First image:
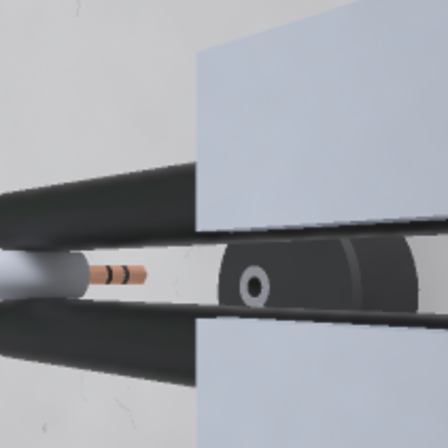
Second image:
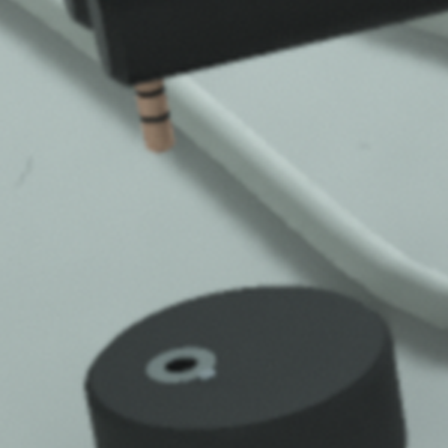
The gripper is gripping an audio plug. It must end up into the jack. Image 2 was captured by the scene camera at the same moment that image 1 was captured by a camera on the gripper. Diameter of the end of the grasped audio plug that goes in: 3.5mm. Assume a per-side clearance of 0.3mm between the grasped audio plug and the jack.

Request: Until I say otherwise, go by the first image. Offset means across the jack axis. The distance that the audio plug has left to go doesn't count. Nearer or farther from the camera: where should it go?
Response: farther
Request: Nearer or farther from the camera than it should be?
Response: nearer
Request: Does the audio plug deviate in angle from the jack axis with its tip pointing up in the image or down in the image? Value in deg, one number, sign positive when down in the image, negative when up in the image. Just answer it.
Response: 0
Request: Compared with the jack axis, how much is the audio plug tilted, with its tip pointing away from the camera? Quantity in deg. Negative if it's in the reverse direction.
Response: 0
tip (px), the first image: [143, 274]
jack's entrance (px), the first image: [254, 287]
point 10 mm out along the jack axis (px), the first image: [214, 287]
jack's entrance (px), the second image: [181, 365]
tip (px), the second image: [160, 148]
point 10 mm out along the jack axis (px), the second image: [168, 294]
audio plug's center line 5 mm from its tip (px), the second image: [154, 112]
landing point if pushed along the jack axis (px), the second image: [197, 351]
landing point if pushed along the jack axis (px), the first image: [263, 274]
